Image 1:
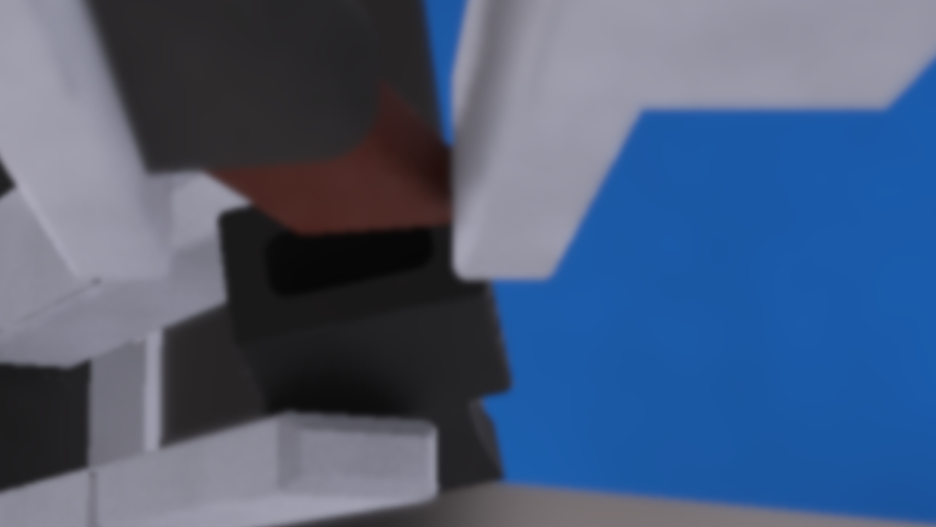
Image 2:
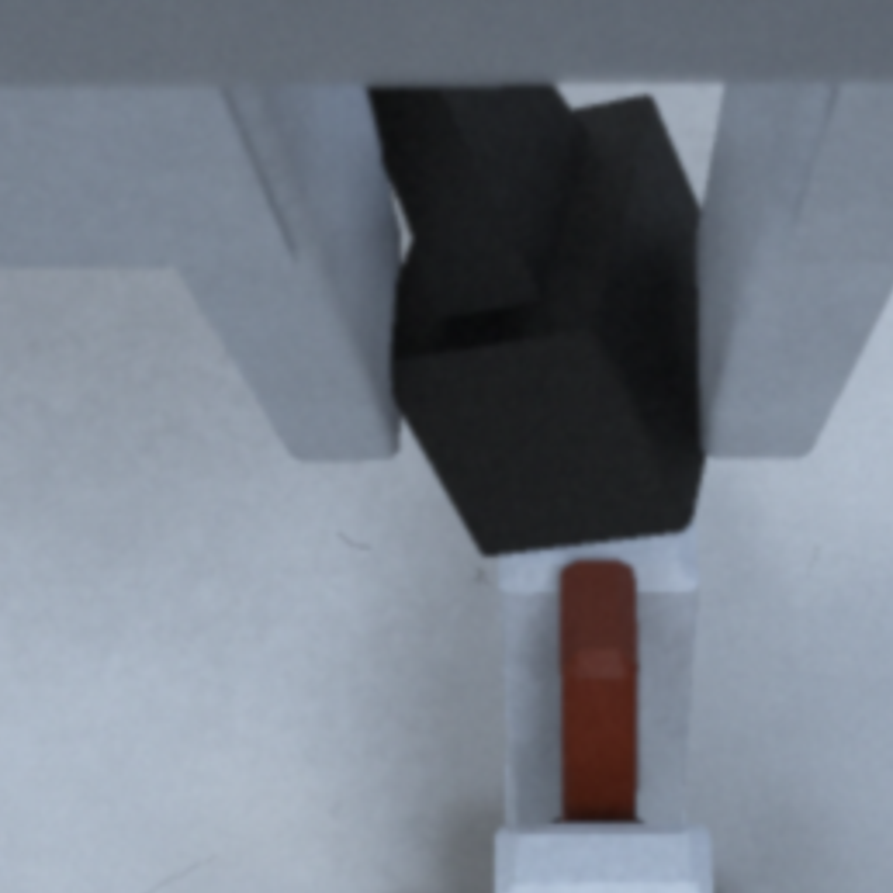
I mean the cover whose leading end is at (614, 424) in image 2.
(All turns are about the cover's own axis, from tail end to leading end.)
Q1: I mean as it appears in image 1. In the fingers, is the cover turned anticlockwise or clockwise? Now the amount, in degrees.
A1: anticlockwise, 11.7°

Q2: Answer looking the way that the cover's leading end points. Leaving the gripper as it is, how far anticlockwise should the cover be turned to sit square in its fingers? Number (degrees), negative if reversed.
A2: +11.7

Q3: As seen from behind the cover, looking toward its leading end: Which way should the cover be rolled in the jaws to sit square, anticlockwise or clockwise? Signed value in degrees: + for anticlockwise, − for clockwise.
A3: +11.7
